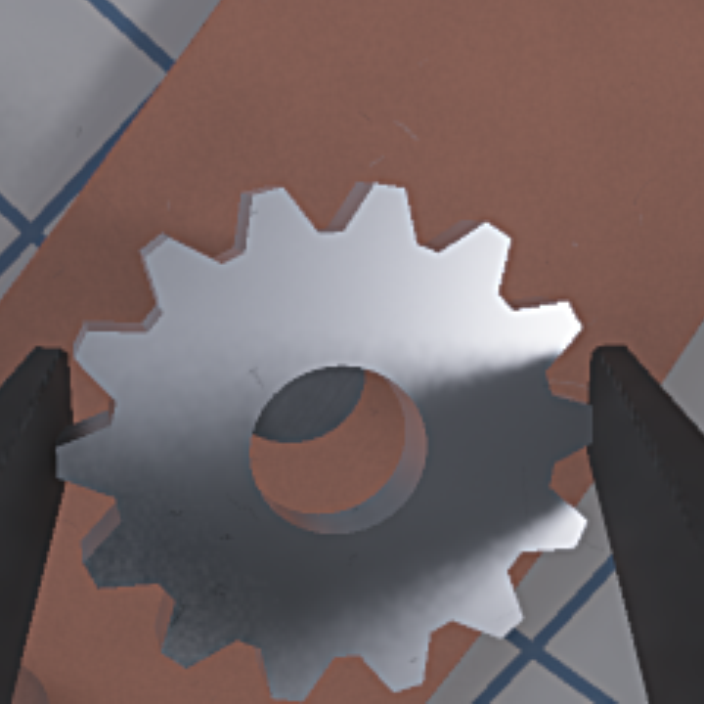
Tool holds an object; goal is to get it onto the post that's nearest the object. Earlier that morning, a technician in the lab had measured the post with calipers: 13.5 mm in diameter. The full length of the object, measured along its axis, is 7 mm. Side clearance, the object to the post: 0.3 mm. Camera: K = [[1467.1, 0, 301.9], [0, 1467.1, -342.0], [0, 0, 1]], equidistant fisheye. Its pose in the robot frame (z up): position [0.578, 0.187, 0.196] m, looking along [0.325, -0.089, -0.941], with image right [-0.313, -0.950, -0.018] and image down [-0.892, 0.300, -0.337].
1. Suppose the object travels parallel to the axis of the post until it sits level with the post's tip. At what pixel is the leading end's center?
(322, 421)

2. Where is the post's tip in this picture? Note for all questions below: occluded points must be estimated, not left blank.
(288, 370)

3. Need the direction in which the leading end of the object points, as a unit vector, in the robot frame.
[0.06, 0.18, -0.98]

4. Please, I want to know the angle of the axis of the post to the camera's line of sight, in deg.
8.3°

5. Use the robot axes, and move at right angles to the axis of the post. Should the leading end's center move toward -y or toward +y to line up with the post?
+y

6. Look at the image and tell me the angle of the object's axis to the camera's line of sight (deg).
15.1°

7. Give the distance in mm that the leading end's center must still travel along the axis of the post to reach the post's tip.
Can't tell exactly from nearly end-on: roughly 0 to 13 mm. A look from the side would help.

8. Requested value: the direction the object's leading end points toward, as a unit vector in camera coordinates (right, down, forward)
[-0.17, 0.33, 0.93]

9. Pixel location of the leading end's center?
(322, 434)

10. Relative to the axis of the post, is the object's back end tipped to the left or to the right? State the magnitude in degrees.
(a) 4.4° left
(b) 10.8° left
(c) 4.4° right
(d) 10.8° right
d

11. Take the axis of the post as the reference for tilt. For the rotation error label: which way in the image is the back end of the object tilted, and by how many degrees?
Right, 10.8°

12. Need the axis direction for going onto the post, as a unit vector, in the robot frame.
[0.00, 0.00, -1.00]

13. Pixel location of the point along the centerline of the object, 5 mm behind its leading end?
(334, 445)

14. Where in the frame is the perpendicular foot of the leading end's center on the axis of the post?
(286, 380)

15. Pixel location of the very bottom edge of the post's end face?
(288, 443)

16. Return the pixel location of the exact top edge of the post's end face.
(288, 296)

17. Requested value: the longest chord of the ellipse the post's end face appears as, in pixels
154 px

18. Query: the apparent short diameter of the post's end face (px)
145 px

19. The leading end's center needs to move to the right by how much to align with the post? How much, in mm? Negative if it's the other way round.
-3.0

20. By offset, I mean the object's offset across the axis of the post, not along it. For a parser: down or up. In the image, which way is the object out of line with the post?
down

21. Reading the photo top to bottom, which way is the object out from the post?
Toward the bottom

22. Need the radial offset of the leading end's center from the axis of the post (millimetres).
5.6 mm
